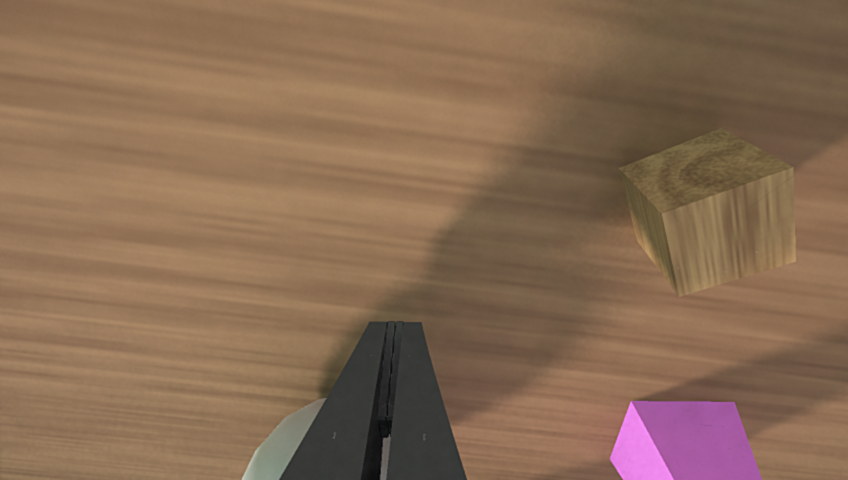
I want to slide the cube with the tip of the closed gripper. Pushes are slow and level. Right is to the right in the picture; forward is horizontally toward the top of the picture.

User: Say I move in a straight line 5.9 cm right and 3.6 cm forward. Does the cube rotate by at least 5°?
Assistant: Yes
